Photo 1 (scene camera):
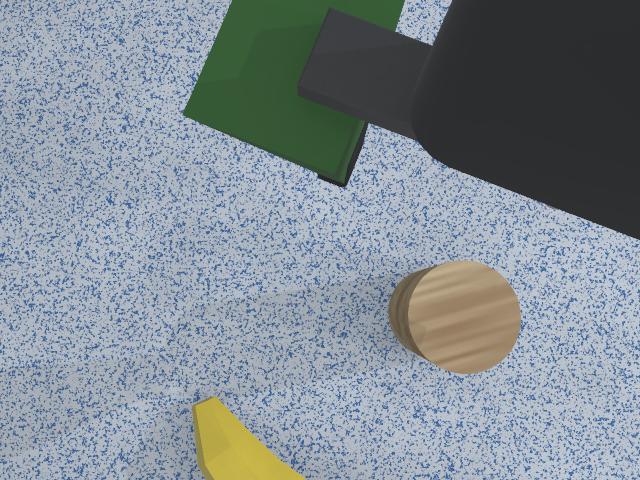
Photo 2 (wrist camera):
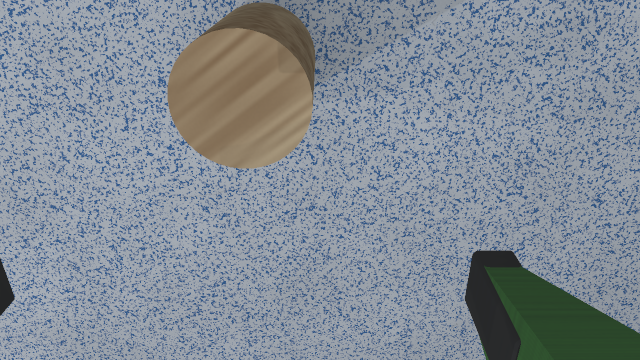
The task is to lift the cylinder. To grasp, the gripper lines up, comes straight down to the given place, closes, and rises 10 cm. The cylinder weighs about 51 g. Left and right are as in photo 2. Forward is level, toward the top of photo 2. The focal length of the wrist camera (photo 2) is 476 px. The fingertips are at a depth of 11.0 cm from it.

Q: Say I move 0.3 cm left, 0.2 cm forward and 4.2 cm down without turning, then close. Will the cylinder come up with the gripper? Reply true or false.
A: false

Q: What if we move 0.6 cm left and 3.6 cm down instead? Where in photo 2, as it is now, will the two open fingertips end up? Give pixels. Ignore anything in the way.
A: [59, 199] and [415, 200]

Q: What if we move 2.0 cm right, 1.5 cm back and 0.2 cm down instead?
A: [110, 316] and [537, 317]

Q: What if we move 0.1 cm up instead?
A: [6, 276] and [468, 277]

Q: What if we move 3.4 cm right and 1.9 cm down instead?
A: [177, 230] and [577, 231]

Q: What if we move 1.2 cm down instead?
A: [36, 244] and [454, 245]
